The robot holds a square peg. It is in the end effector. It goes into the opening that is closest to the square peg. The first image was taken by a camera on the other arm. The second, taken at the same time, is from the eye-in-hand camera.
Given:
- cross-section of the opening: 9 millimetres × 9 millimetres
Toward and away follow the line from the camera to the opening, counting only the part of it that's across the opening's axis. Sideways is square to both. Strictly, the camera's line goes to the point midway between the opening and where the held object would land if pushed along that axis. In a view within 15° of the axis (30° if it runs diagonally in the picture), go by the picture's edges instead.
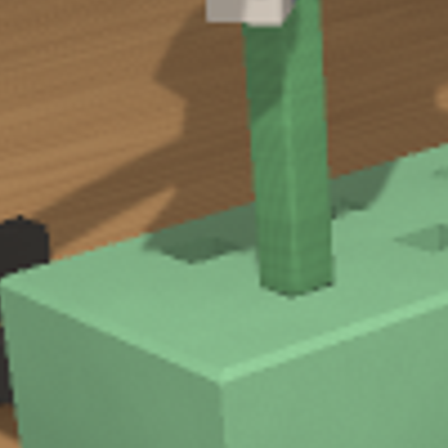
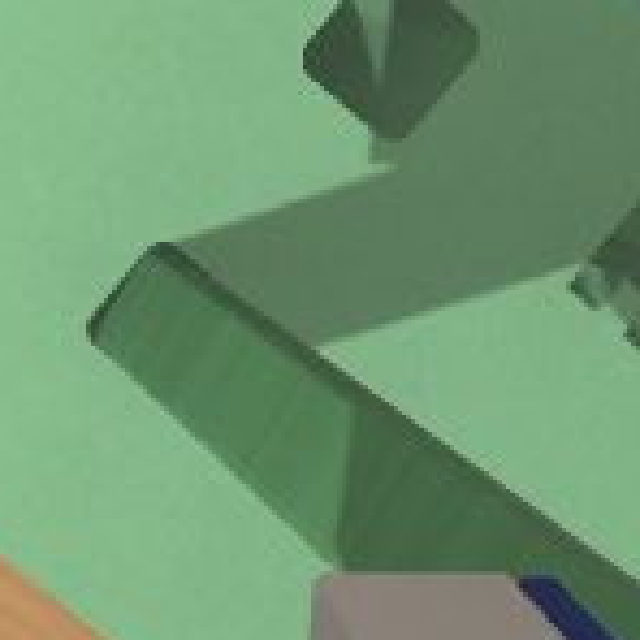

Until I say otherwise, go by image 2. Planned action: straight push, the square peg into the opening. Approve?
Not yet. Twist the square peg 8.6 deg clockwise, as seen from its tail end. Then slide it straight in.

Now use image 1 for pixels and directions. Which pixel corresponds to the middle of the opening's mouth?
[297, 283]

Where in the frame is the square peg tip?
[297, 282]

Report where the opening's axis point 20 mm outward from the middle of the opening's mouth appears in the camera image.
[289, 150]

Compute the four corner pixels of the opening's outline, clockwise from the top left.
[255, 284], [303, 269], [340, 282], [292, 298]

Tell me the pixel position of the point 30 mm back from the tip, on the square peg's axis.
[284, 79]

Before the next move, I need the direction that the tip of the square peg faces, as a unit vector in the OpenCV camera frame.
[0.12, 0.87, 0.47]

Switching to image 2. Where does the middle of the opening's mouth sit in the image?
[165, 321]

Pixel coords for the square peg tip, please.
[167, 320]

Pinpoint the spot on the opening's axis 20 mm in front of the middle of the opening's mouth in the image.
[332, 459]

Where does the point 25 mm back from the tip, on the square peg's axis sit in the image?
[391, 503]

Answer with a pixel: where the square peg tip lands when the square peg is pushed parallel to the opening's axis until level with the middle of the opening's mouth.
[166, 319]

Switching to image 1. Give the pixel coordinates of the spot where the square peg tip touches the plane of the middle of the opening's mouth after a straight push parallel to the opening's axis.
[297, 283]
